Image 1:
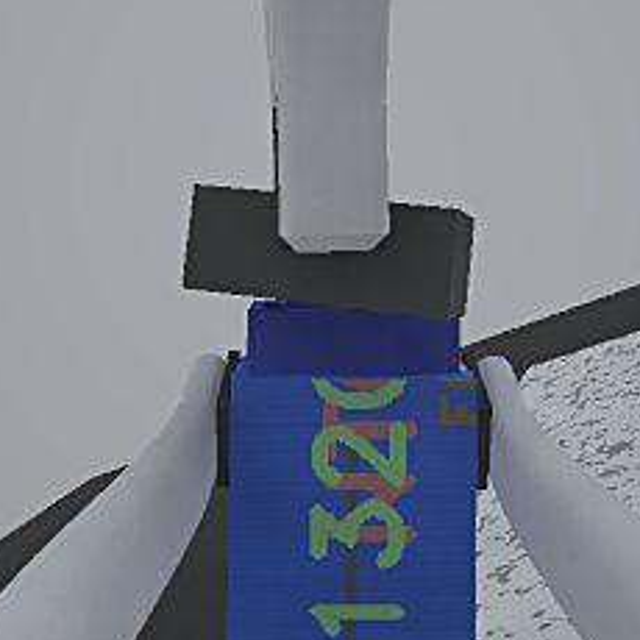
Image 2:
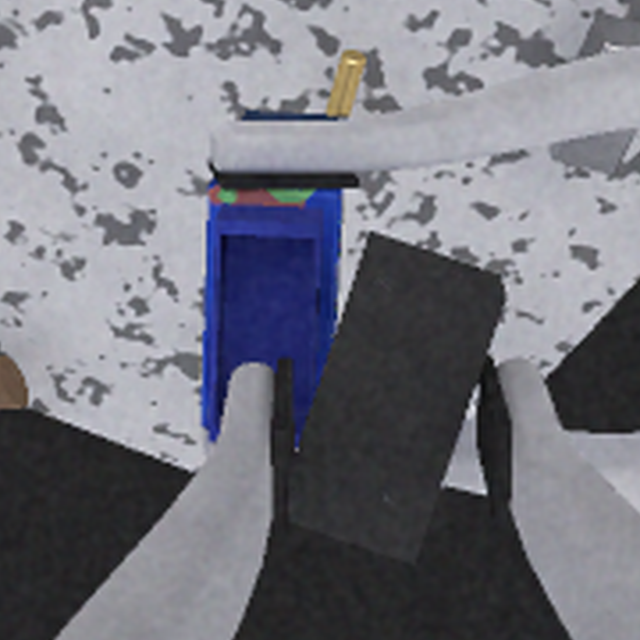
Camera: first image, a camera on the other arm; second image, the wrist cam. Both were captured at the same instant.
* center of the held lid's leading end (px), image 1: [327, 303]
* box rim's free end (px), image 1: [352, 306]
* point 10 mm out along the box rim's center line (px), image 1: [353, 241]
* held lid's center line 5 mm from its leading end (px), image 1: [331, 266]
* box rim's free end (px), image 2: [264, 335]
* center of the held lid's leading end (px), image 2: [393, 376]
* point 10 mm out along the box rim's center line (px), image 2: [257, 362]
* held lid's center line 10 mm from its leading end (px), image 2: [390, 398]
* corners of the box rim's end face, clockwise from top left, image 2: [215, 219], [322, 225], [311, 447], [207, 442]
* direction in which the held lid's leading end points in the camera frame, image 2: [0.06, -0.07, 1.00]
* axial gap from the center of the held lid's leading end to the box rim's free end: 2.3 mm
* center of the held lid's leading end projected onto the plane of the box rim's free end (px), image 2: [392, 370]
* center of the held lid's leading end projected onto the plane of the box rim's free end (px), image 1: [327, 319]
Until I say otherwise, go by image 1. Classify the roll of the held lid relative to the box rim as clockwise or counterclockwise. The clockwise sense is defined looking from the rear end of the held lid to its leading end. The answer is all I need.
clockwise
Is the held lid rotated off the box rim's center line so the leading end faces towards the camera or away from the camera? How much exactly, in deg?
towards, 4°
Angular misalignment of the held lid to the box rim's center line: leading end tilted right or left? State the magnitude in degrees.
left, 6°
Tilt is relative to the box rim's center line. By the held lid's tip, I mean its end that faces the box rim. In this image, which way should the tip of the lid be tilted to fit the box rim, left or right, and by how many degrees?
Right, 6 degrees
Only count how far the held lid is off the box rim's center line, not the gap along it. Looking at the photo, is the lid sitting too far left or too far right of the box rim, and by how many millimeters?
Too far left, 3.6 mm
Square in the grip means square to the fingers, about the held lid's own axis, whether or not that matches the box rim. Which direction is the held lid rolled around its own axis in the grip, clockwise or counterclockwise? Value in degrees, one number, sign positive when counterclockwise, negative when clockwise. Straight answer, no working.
-19
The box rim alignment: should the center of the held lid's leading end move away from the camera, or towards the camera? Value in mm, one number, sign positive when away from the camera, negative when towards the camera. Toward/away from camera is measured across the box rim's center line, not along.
17.5
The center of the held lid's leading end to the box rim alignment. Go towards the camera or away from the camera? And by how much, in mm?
away, 17.5 mm
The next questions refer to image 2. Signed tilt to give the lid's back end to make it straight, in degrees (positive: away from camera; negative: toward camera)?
+6°
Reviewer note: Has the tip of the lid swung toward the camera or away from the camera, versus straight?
The tip has swung 6° away from the camera.
